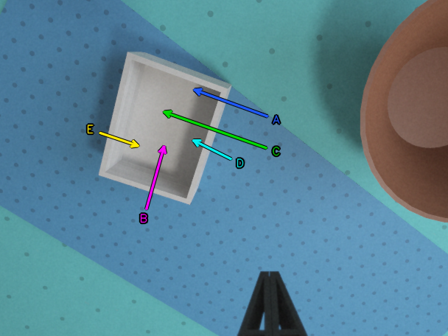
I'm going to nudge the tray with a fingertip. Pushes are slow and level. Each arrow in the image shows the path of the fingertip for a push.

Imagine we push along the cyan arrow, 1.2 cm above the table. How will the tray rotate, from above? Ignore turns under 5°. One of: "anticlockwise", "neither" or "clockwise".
neither
